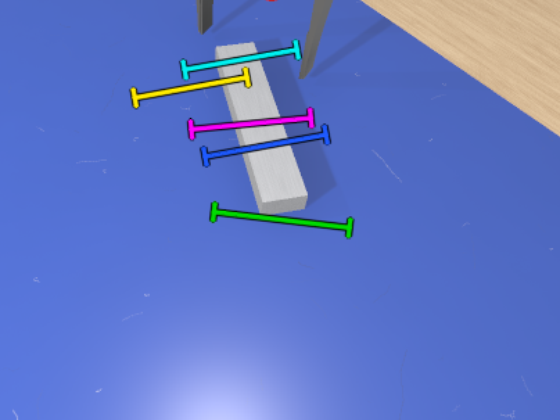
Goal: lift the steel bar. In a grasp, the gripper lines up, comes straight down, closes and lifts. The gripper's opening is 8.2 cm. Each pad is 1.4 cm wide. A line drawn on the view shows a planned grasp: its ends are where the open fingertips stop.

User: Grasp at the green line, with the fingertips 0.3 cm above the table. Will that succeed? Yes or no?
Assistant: No
